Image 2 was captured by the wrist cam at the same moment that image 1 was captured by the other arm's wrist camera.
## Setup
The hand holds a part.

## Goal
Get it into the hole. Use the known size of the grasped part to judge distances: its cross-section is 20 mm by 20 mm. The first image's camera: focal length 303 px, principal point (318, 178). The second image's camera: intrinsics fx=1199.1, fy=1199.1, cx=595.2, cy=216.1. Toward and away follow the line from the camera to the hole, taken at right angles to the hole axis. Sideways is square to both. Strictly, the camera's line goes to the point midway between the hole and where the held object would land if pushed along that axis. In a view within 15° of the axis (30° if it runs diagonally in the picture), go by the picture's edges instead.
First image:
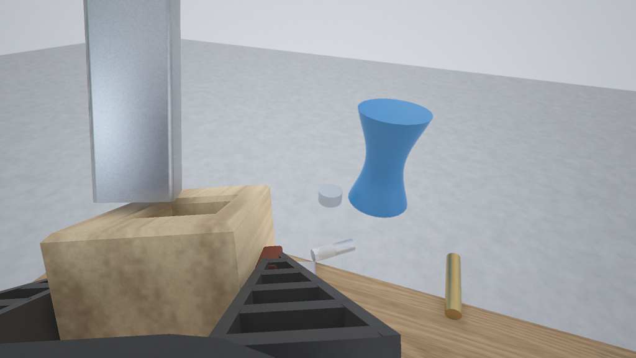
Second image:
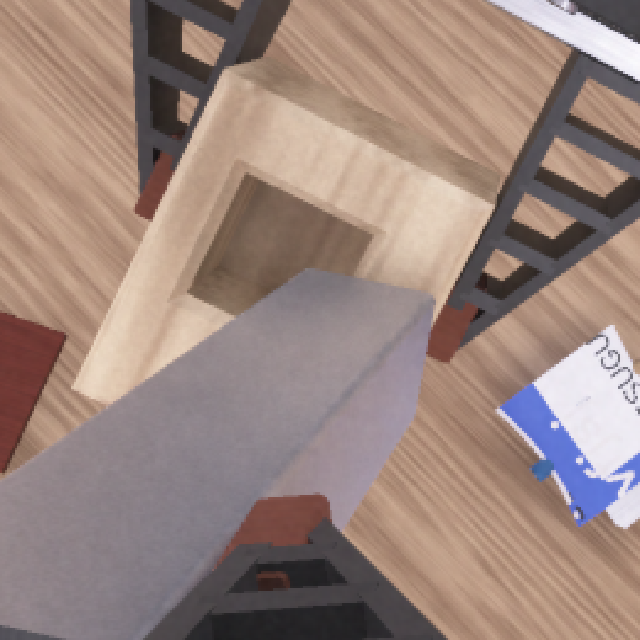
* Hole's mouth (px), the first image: (188, 205)
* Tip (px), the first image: (142, 195)
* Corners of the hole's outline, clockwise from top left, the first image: (133, 216), (170, 199), (232, 195), (211, 212)
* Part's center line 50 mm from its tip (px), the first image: (138, 23)
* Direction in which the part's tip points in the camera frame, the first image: [-0.05, 0.99, 0.13]
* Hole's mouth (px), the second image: (277, 267)
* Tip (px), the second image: (358, 345)
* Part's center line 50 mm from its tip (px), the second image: (237, 473)
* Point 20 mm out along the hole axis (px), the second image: (245, 303)
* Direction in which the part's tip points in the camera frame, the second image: [0.06, -0.16, 0.99]
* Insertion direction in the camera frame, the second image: [-0.05, -0.19, 0.98]
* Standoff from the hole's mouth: 3 mm
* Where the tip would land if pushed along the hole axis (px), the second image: (361, 339)
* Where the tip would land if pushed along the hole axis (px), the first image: (144, 204)
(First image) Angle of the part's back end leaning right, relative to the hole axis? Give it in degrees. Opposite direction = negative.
+6
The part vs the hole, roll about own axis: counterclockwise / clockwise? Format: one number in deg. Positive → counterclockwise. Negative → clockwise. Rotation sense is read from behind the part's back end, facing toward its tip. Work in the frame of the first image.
+17
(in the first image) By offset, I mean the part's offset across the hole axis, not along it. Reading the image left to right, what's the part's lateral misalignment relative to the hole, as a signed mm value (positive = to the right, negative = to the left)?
-12 mm
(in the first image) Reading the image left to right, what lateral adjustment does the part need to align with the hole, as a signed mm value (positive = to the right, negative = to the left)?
+12 mm
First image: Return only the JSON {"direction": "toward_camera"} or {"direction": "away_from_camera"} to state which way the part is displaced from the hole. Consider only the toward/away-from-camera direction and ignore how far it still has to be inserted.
{"direction": "away_from_camera"}
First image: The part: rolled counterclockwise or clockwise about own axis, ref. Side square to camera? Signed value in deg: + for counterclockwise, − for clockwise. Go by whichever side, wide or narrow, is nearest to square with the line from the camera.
-13
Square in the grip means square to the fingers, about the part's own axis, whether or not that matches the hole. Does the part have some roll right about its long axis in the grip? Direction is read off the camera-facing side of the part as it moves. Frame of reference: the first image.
No
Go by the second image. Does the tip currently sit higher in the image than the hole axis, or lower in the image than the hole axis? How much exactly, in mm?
Lower, 11 mm
